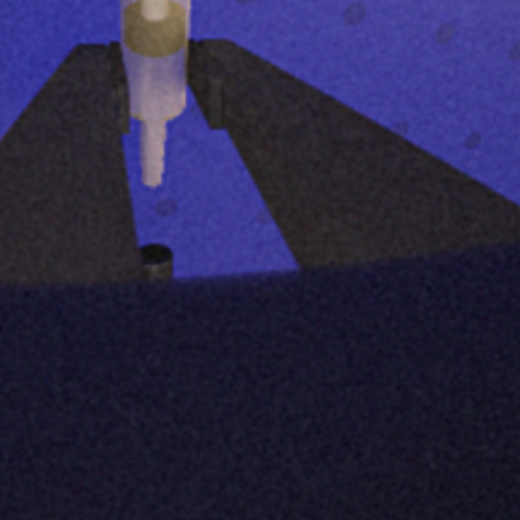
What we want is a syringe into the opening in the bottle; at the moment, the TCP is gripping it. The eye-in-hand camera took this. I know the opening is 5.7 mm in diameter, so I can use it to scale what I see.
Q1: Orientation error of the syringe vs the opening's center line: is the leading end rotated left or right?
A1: left
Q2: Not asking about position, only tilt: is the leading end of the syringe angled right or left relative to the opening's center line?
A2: left
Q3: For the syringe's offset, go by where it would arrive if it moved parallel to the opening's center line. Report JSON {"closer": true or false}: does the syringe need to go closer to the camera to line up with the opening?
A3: {"closer": false}
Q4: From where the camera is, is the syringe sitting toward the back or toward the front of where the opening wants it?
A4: front
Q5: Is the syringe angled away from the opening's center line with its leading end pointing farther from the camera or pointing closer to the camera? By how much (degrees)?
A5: farther, 10°
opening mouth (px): (153, 254)
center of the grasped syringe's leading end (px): (151, 179)
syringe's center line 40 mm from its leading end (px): (154, 21)
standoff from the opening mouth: 24.4 mm
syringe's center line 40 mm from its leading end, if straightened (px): (143, 6)
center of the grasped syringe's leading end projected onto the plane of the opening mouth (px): (154, 264)
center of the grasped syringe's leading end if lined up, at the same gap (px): (150, 169)
